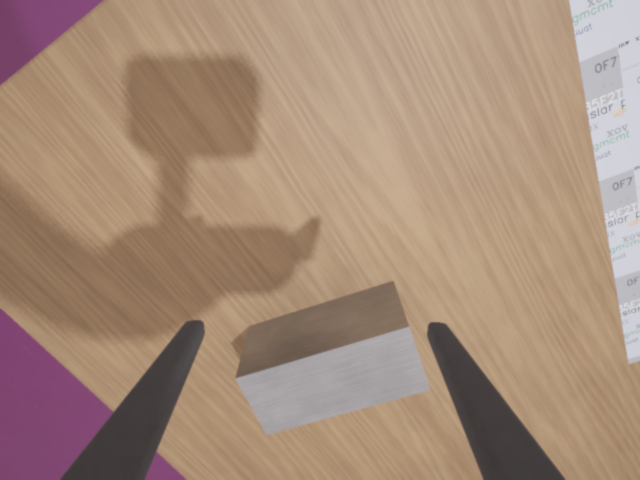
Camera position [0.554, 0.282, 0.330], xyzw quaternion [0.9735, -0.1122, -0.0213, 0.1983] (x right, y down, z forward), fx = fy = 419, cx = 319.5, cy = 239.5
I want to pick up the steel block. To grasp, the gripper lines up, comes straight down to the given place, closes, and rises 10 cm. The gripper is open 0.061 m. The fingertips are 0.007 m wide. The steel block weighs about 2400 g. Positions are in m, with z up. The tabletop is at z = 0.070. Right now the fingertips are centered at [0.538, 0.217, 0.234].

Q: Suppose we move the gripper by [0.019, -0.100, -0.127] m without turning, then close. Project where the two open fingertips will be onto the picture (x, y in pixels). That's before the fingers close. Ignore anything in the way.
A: [335, 333] and [430, 334]

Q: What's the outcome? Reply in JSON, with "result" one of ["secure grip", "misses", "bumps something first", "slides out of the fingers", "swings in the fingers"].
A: {"result": "bumps something first"}

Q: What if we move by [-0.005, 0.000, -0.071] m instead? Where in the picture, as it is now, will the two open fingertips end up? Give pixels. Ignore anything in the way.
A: [234, 234] and [376, 235]

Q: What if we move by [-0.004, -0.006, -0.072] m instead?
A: [240, 245] and [379, 246]

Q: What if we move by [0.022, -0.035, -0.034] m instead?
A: [314, 339] and [476, 340]

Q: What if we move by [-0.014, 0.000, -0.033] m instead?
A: [190, 280] and [364, 281]

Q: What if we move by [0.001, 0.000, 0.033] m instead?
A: [166, 422] and [468, 423]

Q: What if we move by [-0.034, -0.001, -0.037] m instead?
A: [141, 289] and [310, 290]

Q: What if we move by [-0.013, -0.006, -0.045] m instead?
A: [207, 279] and [367, 280]
